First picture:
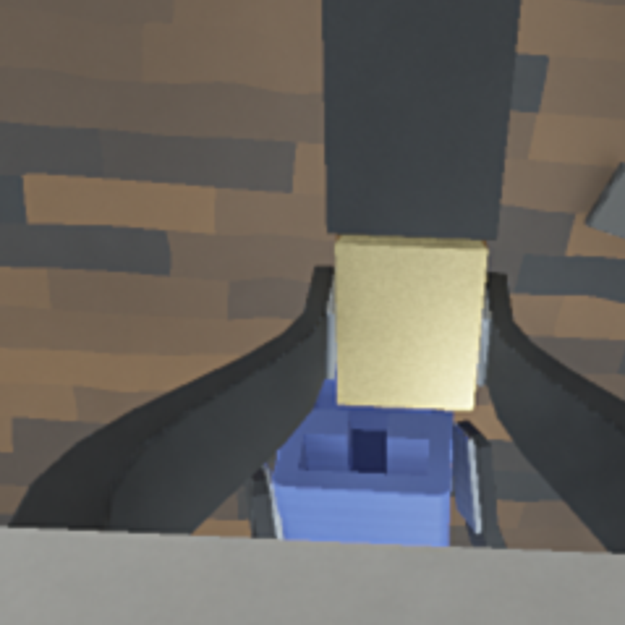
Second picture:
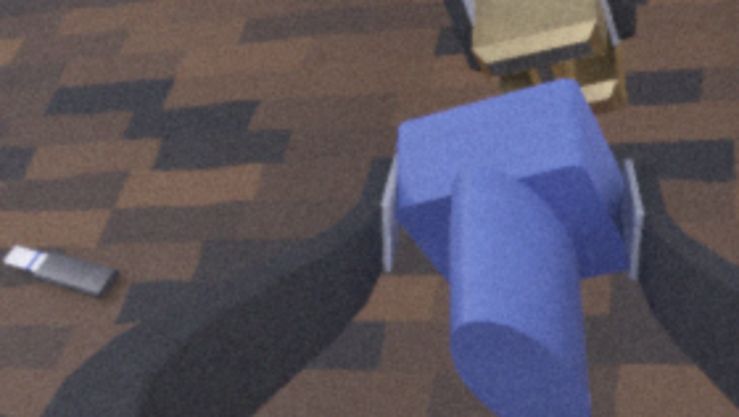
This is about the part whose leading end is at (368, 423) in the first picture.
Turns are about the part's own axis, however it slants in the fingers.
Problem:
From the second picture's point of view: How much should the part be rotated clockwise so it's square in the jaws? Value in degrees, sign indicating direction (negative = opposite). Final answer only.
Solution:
21

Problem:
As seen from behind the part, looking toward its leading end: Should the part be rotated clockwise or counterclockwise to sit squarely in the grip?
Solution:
Clockwise

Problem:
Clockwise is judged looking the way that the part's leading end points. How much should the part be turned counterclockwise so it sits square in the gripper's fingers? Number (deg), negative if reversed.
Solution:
-21

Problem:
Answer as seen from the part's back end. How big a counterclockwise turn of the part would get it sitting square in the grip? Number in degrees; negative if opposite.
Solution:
-21

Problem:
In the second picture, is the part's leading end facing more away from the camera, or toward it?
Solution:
Away
